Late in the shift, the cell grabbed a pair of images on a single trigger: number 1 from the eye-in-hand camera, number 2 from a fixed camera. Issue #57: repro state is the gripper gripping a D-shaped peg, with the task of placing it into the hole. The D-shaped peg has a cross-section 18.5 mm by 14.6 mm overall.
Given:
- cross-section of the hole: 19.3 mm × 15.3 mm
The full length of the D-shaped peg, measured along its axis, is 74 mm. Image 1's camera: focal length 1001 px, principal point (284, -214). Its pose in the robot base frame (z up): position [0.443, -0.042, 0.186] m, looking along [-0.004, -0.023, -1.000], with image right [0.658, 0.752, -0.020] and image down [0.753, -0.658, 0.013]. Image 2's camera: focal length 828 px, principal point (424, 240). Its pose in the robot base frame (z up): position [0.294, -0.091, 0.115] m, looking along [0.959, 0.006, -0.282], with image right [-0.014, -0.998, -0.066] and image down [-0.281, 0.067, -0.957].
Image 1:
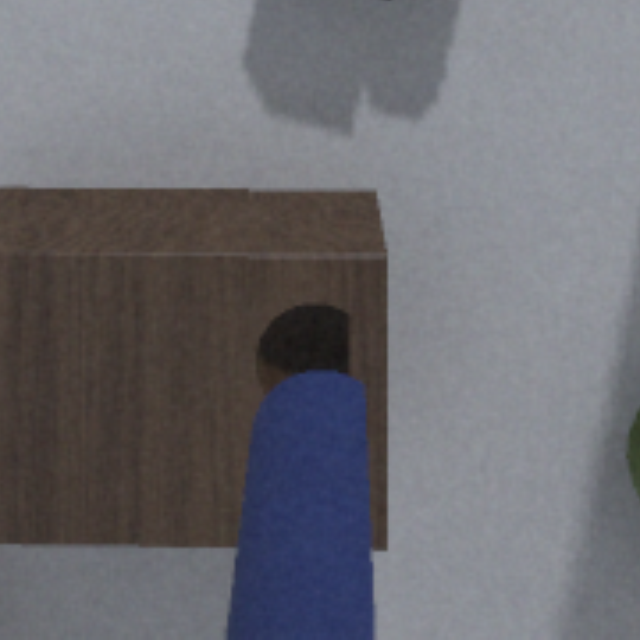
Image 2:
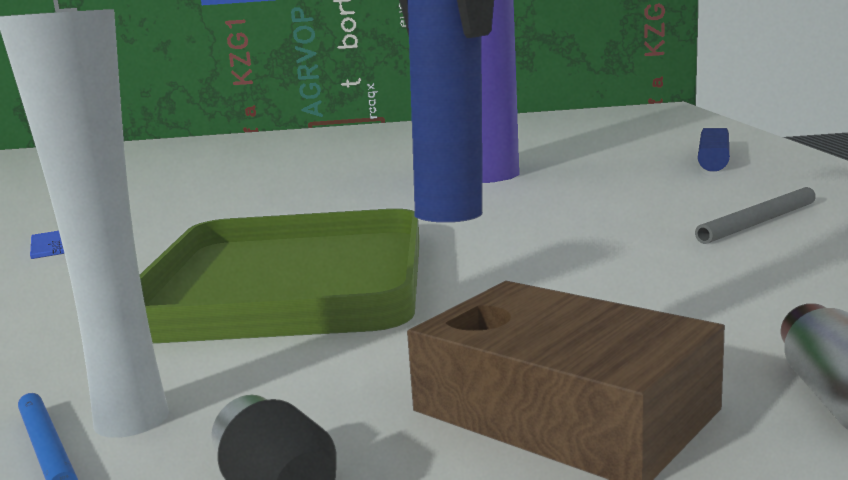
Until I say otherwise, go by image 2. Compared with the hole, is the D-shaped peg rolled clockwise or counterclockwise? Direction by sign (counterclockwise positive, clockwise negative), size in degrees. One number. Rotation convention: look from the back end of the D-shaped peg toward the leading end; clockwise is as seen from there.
0
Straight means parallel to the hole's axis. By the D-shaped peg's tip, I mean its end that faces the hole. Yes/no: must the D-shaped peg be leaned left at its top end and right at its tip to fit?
yes
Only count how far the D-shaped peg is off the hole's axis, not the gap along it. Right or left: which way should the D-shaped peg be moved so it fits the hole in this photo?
right
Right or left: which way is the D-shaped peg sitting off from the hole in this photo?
left
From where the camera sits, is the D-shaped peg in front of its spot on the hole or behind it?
in front
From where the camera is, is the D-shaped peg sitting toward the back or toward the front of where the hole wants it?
front
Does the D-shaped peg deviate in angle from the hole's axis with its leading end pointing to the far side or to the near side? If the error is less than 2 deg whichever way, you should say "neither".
neither
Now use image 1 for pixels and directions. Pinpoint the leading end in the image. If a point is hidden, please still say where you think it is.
(323, 441)
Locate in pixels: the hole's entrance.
(315, 362)
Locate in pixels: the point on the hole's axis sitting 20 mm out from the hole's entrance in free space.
(316, 446)
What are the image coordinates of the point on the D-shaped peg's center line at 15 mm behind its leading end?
(321, 532)
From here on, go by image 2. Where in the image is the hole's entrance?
(477, 317)
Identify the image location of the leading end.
(448, 213)
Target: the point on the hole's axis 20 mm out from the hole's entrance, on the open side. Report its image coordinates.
(473, 251)
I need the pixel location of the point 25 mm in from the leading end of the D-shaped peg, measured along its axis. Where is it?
(446, 120)
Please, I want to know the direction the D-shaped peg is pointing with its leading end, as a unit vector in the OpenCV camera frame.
[0.03, 0.96, 0.29]
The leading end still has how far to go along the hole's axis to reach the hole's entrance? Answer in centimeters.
3.32 cm
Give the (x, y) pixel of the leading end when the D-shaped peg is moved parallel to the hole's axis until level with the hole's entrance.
(455, 328)
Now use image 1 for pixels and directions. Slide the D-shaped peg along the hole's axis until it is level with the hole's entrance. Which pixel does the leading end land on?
(319, 304)
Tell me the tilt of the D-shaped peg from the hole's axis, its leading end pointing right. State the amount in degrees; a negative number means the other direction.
2
